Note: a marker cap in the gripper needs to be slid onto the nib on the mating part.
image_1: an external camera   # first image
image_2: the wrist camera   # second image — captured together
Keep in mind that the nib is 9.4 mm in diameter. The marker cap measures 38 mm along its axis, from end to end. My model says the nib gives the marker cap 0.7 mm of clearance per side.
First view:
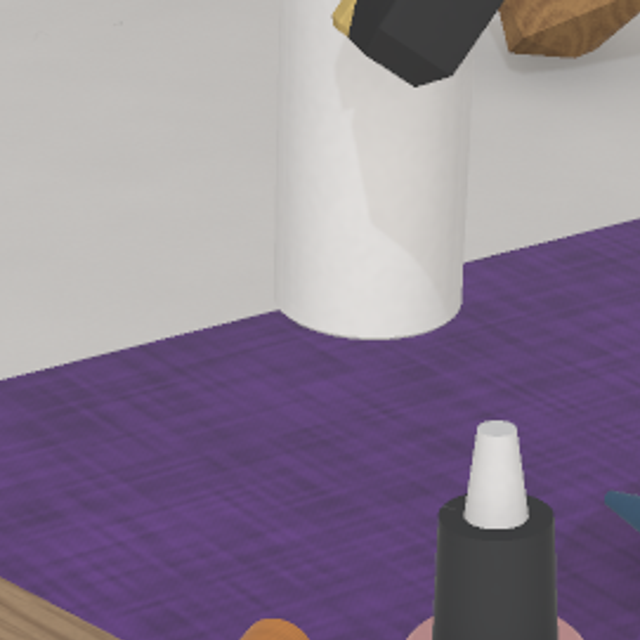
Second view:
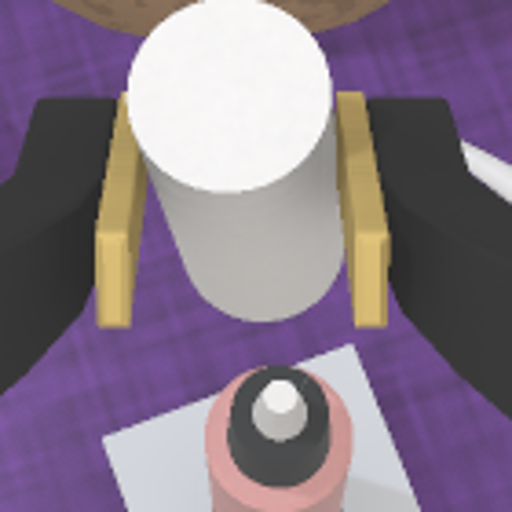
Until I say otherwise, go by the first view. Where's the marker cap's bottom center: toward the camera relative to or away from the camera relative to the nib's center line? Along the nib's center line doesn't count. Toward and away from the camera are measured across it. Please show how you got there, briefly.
The first view: bottom at (367, 301), nib at (497, 428)
The second view: bottom at (263, 242), nib at (280, 396)
Let g be the gap along the axis, d the offset away from the first view's camera, and s the offset to the right in the first view
s ≈ -9.1 mm
In the first view it looks 8.6 mm out along the axis: 0.91 g + 0.41 d + 0.01 s = 8.6
In the second view it looks -1.8 mm across the axis (right is positive): 0.97 d - 0.25 s = -1.8
Solving: g = 11.4 mm, d = -4.2 mm
=> toward
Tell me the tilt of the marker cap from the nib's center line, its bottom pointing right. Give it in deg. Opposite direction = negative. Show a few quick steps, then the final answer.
Bottom at (367, 301)
10 mm back along its center line: (372, 165)
If it were straight, that would be at (365, 163)
The difference has a component of 6.8 px right
At about 14.94 px/mm, that's 6.8 / 14.94 = 0.5 mm
Its rear end leans asin(0.5 / 10) = 3° that way, so its bottom points left
=> -3
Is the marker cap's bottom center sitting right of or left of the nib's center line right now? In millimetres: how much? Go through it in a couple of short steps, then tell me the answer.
Bottom at (367, 301), nib at (497, 428)
Gap along the axis ≈ 11.4 mm
Pushed straight on, it lands at (369, 452)
Its miss has a component of 127.9 px left
Scale that way ≈ 14.12 px/mm
Offset = 127.9 / 14.12 = 9.1 mm
=> left, 9.1 mm
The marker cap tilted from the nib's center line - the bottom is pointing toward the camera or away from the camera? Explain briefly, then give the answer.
Bottom at (367, 301)
10 mm back along its center line: (372, 165)
If it were straight, that would be at (365, 163)
The difference has a component of 2.3 px toward the camera
At about 5.03 px/mm, that's 2.3 / 5.03 = 0.5 mm
Its rear end leans asin(0.5 / 10) = 3° that way, so its bottom points away from the camera
=> away
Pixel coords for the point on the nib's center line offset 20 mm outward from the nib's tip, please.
(499, 163)
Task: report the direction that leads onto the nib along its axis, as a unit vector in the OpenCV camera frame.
[-0.03, 0.89, 0.45]
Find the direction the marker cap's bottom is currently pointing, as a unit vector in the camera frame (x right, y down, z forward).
[-0.08, 0.87, 0.49]
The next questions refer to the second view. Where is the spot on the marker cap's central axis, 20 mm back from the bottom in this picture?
(247, 172)
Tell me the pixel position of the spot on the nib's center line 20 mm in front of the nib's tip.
(282, 339)
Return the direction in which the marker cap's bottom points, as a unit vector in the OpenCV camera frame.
[0.07, 0.28, 0.96]
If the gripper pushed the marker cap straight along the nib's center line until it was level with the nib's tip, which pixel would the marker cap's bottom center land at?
(263, 280)
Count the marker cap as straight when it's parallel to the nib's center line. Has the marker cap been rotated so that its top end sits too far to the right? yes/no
no
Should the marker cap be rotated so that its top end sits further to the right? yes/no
yes
